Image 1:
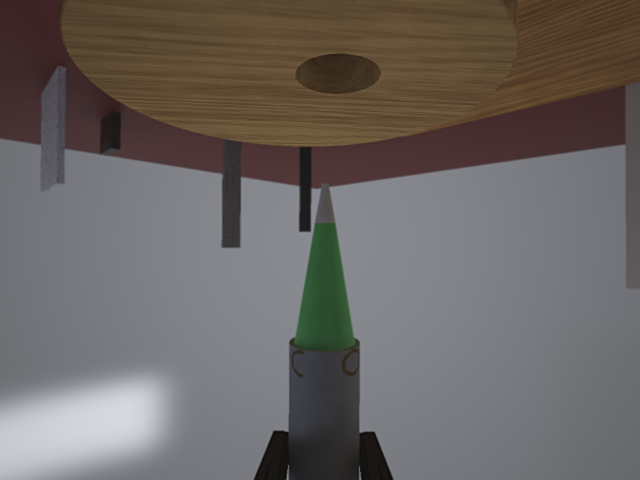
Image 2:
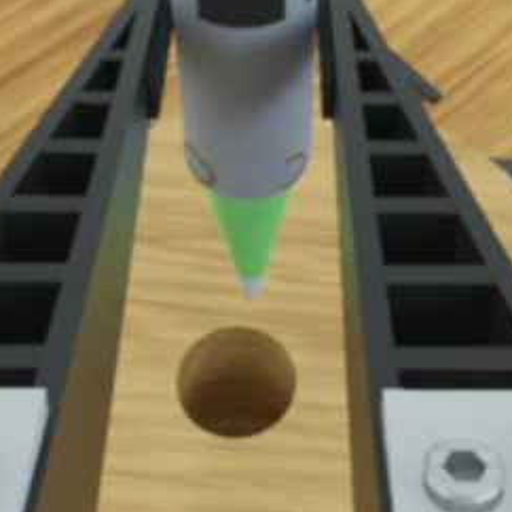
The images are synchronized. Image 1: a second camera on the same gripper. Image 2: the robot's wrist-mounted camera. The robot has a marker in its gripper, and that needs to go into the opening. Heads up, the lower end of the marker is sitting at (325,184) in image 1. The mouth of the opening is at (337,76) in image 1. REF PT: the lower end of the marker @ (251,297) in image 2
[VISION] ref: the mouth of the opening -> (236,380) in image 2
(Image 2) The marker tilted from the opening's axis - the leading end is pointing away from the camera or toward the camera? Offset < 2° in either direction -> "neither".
neither
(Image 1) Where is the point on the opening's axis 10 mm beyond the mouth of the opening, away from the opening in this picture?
(337,113)
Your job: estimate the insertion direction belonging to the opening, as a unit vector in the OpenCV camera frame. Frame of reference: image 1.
[0.01, -1.00, 0.01]
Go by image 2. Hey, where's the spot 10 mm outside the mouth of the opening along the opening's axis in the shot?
(235,354)
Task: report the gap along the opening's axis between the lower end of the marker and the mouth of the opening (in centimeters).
2.91 cm
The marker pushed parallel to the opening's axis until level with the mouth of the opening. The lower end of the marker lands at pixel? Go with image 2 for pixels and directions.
(253,378)
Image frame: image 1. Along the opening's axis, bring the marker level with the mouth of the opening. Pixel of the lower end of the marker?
(326,76)
